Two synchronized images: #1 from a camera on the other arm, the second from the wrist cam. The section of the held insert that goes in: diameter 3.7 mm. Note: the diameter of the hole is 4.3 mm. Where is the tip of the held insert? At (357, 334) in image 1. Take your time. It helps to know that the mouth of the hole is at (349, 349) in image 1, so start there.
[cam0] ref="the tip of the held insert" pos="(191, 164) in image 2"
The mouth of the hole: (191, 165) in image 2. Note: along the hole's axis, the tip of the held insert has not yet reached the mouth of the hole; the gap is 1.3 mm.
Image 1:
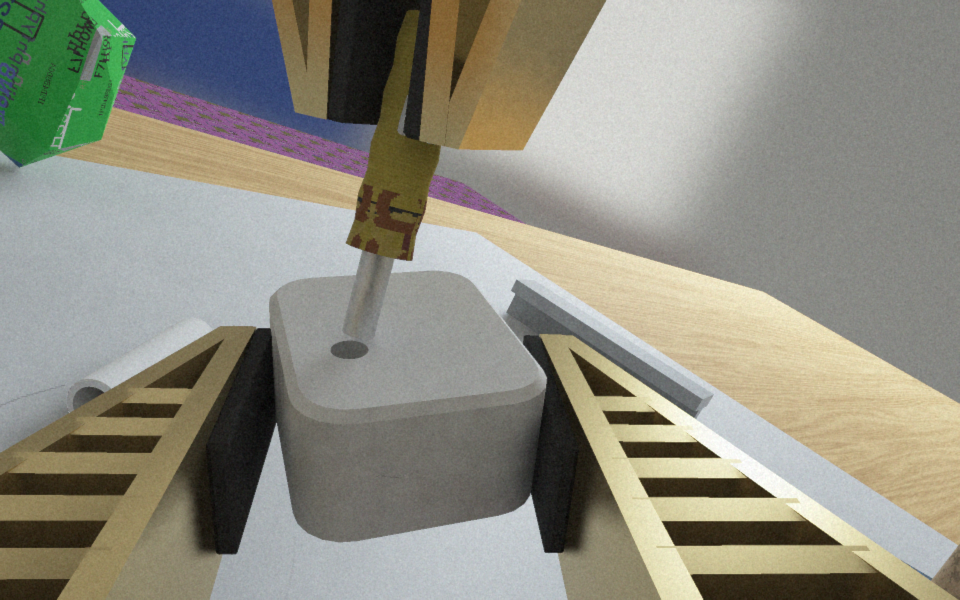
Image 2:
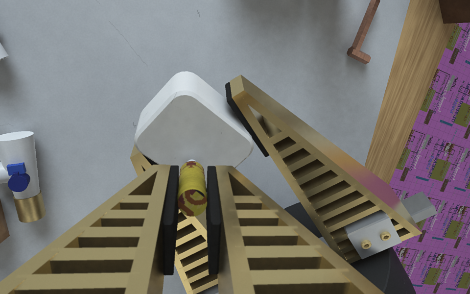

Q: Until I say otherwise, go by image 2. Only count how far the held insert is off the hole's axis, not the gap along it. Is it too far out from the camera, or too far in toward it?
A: Too far in toward the camera, 1.4 mm.
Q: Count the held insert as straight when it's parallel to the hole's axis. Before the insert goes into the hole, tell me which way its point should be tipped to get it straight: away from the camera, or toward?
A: Toward
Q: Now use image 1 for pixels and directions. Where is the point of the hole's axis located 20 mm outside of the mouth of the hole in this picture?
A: (350, 177)
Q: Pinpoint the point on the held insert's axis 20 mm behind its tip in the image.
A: (402, 162)
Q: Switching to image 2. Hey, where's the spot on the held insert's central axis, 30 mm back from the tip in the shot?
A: (192, 195)
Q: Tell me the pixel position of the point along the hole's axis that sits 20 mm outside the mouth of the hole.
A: (191, 205)
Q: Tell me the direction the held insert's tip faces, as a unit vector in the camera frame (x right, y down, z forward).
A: [-0.12, -0.22, 0.97]
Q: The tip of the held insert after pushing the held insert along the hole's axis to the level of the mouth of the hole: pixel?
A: (191, 162)
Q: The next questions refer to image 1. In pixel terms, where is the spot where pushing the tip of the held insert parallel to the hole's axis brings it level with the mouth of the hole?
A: (357, 345)
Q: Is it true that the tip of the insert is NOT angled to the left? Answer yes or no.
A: no
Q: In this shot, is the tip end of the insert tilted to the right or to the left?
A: It's tilted to the left.
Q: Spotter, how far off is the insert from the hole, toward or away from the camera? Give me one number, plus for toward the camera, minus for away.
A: -1.1 mm
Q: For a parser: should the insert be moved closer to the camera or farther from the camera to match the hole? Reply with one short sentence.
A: It should be moved closer to the camera.
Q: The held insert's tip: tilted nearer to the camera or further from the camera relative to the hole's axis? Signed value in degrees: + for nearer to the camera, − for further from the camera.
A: +16
